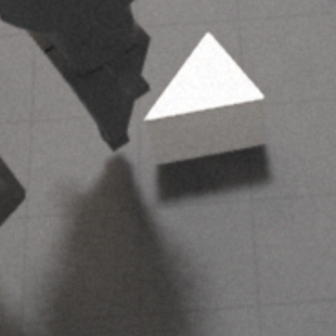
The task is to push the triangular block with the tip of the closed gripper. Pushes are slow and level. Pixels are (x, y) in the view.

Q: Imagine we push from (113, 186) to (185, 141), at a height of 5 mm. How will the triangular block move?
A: It slides along with almost no turn.
